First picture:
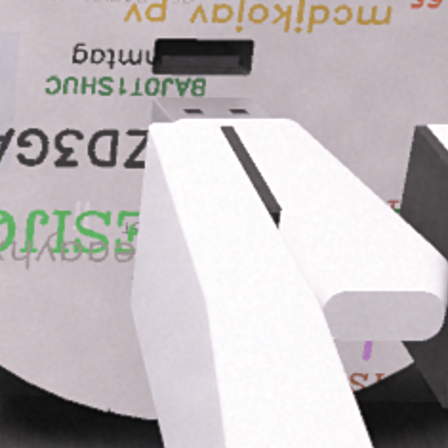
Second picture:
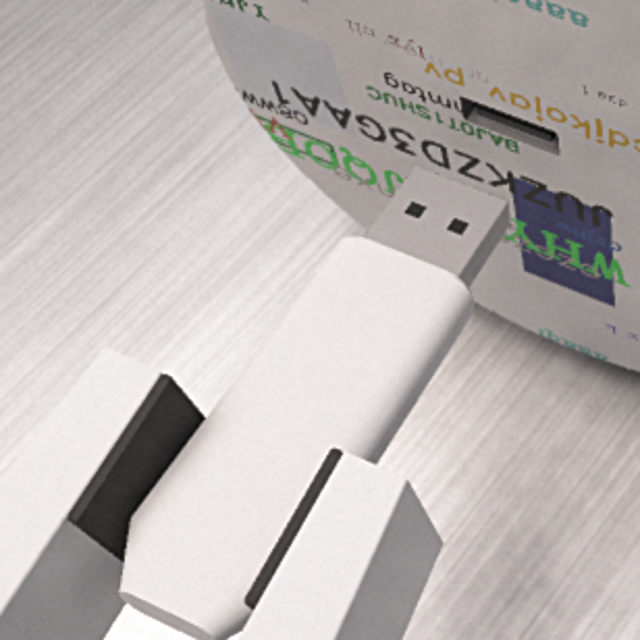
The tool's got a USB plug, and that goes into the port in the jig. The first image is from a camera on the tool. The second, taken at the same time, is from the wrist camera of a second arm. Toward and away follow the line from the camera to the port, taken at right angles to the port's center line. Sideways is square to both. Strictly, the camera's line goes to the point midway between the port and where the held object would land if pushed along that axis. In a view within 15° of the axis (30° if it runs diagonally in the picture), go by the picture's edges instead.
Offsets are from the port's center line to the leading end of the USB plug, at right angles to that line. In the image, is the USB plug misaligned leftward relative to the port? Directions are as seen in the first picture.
Yes
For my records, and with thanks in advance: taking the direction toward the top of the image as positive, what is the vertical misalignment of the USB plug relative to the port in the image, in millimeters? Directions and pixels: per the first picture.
-4 mm
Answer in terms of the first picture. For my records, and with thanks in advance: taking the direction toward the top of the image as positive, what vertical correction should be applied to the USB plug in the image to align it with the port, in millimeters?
+4 mm
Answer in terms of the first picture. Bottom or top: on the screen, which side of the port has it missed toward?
bottom
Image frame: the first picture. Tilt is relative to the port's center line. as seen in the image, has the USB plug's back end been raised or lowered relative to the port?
it's been raised.
